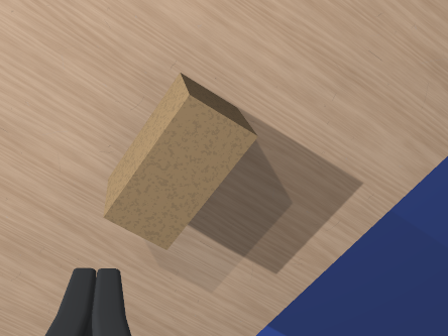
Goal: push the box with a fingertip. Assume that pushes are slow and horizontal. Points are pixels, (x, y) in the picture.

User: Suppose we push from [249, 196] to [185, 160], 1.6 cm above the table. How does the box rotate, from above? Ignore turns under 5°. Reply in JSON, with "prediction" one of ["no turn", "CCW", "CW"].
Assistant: {"prediction": "no turn"}

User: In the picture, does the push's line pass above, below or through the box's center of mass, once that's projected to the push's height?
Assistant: Through it
